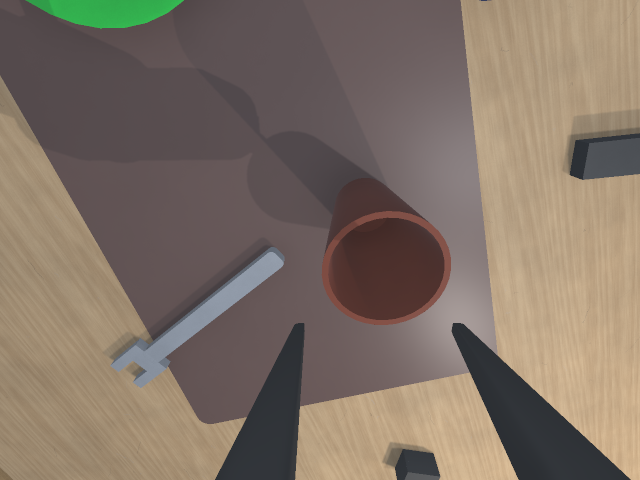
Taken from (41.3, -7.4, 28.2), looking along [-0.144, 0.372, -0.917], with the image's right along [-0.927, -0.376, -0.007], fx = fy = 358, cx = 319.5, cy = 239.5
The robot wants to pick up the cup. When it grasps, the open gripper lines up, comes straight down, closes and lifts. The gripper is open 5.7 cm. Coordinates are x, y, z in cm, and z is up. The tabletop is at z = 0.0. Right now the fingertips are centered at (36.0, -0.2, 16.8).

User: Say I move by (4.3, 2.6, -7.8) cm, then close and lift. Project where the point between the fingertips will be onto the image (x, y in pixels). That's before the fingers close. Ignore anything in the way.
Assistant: (275, 256)

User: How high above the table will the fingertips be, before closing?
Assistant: 9.0 cm

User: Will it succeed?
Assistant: No

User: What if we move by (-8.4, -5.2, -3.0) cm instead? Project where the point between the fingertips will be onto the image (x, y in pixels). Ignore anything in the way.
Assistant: (591, 255)

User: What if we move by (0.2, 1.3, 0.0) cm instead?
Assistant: (359, 350)
